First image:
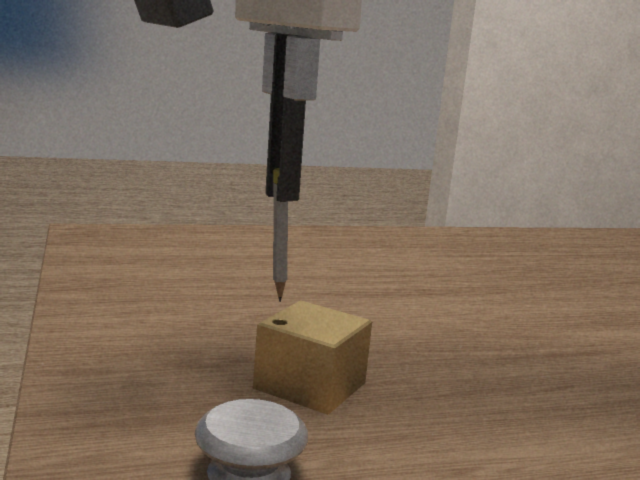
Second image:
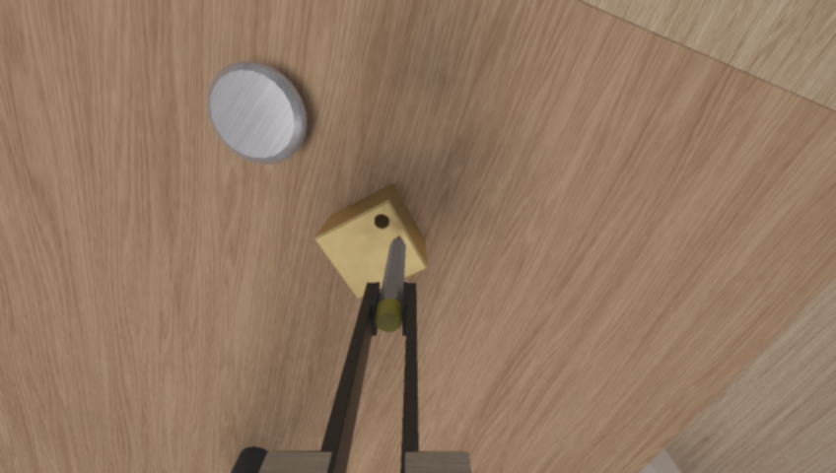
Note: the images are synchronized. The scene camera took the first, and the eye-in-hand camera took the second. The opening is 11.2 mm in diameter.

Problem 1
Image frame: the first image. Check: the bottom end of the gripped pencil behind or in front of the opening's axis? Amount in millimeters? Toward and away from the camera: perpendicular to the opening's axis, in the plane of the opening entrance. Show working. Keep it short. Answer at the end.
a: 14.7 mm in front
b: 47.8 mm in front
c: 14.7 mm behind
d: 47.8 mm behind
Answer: The first image: leading end at (280, 301), opening at (279, 321)
The second image: leading end at (399, 236), opening at (381, 221)
Let g be the gap along the axis, d the offset away from the first image's camera, and s the offset to the right in the first image
s ≈ -1.0 mm
In the first image it looks 15.1 mm out along the axis: 0.92 g + 0.38 d = 15.1
In the second image it looks 14.4 mm across the axis (right is positive): 0.96 d - 0.27 s = 14.4
Solving: g = 10.3 mm, d = 14.7 mm
Answer: c
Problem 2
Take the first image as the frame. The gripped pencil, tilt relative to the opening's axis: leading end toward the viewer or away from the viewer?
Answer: away
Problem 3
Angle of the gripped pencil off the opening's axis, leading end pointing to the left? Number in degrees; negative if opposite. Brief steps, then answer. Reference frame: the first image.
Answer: Leading end at (280, 301)
50 mm back along its center line: (280, 239)
If it were straight, that would be at (284, 238)
The difference has a component of 4.4 px to the left
At about 1.36 px/mm, that's 4.4 / 1.36 = 3.2 mm
Its rear end leans asin(3.2 / 50) = 4° that way, so its leading end points to the right
Answer: -4
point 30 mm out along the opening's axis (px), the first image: (282, 283)
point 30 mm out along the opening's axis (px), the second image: (377, 238)
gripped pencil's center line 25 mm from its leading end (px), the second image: (397, 249)
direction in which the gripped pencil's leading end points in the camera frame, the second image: [-0.02, -0.33, 0.94]
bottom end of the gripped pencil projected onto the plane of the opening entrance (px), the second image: (399, 230)
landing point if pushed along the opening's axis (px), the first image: (279, 314)
